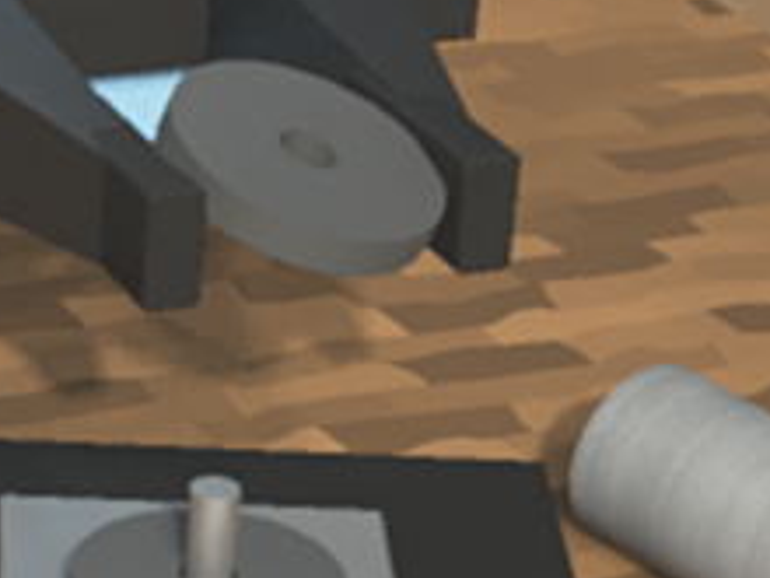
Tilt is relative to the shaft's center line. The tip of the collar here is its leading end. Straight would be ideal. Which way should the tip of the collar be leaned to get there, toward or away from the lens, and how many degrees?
Toward the lens, 8°
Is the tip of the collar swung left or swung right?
It's swung left.
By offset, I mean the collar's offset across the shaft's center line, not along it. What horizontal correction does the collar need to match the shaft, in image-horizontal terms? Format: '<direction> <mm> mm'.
left 6.0 mm
